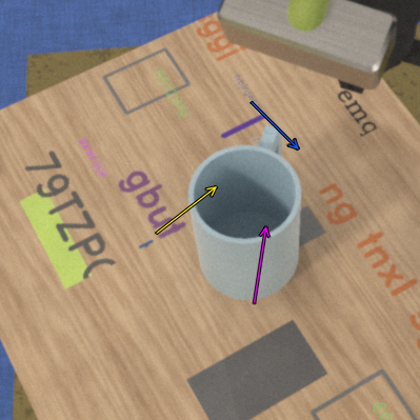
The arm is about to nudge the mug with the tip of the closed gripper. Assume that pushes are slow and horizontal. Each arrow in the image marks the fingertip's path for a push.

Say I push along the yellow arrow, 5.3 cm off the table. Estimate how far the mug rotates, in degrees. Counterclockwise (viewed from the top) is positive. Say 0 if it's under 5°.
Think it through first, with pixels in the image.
The push goes from (156, 233) to (215, 187).
In the image, it goes mostly right.
The center of mass is at (249, 222). Projected to the push's height, it's at (249, 214).
The push's line passes above the center of mass.
Pushing right, above the center of mass, turns it clockwise.
Answer: -36
